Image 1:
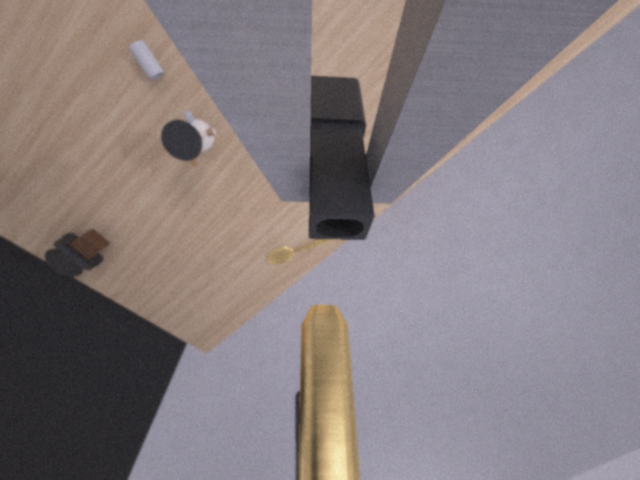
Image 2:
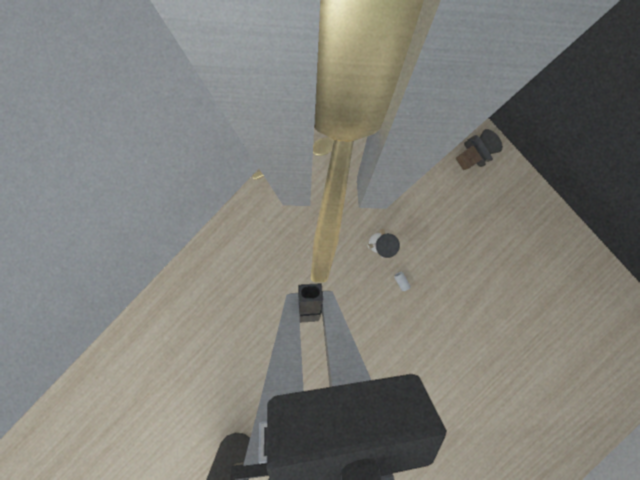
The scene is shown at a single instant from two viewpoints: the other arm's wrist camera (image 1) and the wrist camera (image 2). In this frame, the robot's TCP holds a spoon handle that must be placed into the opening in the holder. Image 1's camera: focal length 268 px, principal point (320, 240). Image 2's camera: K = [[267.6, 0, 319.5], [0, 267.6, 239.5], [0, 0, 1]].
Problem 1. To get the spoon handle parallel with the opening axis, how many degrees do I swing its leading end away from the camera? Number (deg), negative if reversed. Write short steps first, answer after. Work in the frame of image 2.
If it were straight, the spoon handle would be seen about 20° from end-on
It's seen about 18° from end-on
Its back end leans 20 - 18 = 2° toward the camera, so its leading end points away from the camera
=> -2
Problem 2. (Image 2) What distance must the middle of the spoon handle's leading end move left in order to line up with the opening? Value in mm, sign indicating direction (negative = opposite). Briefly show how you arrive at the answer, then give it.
Leading end at (319, 279), opening at (310, 292)
Gap along the axis ≈ 21.0 mm
Pushed straight in, it lands at (317, 290)
Its miss has a component of 6.3 px right
Scale that way ≈ 1.5 px/mm
Offset = 6.3 / 1.5 = 4.2 mm
=> 4.2
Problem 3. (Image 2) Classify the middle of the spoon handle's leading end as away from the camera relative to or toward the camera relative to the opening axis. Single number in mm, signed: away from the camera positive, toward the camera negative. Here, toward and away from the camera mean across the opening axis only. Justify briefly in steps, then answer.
Image 2: leading end at (319, 279), opening at (310, 292)
Image 1: leading end at (324, 307), opening at (339, 228)
Let g be the gap along the axis, d the offset away from image 2's camera, and s the offset to the right in image 2
s ≈ 4.2 mm
In image 2 it looks 7.9 mm out along the axis: 0.29 g + 0.95 d - 0.04 s = 7.9
In image 1 it looks 17.7 mm out along the axis: 0.83 g + 0.52 d - 0.2 s = 17.7
Solving: g = 21.0 mm, d = 2.1 mm
=> 2.1
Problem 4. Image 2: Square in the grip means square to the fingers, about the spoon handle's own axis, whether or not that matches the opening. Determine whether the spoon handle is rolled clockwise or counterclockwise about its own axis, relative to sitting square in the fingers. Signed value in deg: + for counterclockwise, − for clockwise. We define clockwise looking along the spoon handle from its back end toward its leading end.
0
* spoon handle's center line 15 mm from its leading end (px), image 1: (326, 382)
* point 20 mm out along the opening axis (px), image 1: (344, 301)
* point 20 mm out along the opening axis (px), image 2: (311, 282)
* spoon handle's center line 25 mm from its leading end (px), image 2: (321, 264)
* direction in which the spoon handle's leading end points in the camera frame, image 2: [-0.06, 0.44, 0.90]
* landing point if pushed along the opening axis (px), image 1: (322, 230)
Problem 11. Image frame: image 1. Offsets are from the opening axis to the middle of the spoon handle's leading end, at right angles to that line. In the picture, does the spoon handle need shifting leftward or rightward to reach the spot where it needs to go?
It needs shifting rightward.
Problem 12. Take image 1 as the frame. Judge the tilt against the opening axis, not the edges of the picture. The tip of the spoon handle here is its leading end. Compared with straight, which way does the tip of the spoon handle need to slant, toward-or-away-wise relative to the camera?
Toward the camera
